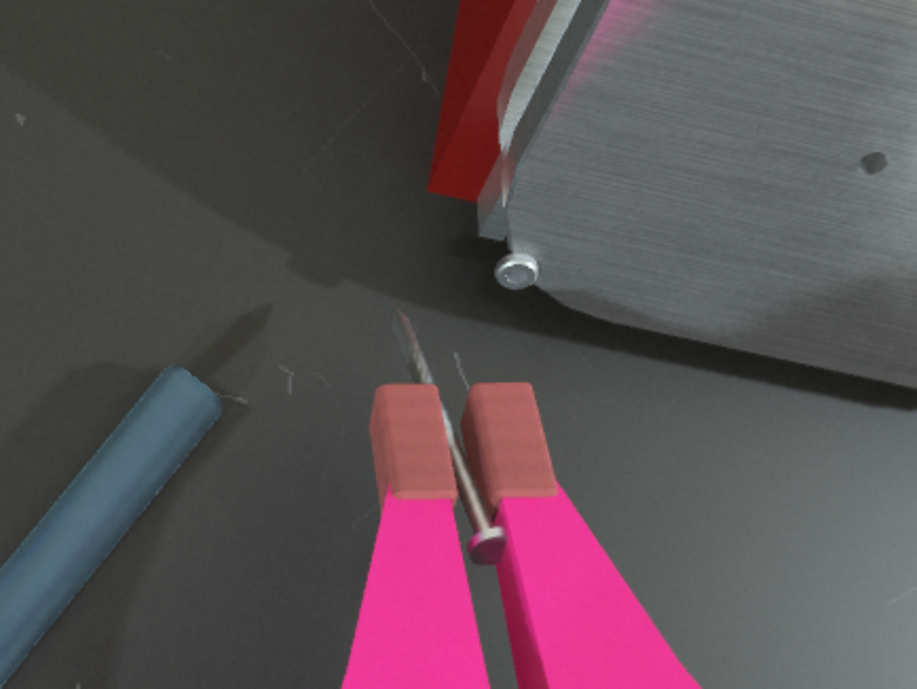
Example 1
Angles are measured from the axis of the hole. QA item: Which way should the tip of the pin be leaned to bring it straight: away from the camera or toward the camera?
The tip should be leaned 2° toward the camera.

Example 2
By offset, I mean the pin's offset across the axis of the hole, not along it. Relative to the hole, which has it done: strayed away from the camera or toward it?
away

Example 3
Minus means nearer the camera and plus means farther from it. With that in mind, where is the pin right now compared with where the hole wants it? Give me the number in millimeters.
+7.1 mm

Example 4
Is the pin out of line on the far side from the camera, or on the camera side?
On the far side from the camera, 7.1 mm.

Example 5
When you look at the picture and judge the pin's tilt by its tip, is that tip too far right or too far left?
The tip is too far left.

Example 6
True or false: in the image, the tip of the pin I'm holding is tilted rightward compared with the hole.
False

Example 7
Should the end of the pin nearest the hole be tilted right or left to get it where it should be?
right

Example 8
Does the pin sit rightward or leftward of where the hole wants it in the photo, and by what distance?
Leftward, 49.9 mm

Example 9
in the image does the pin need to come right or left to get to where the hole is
right

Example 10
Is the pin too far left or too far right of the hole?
left
